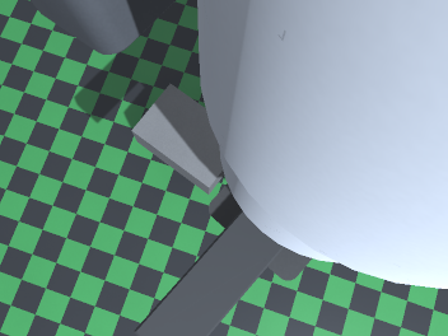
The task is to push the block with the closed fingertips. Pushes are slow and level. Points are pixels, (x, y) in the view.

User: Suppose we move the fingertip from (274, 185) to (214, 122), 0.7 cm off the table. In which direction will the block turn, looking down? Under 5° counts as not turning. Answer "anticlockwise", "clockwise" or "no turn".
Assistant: anticlockwise
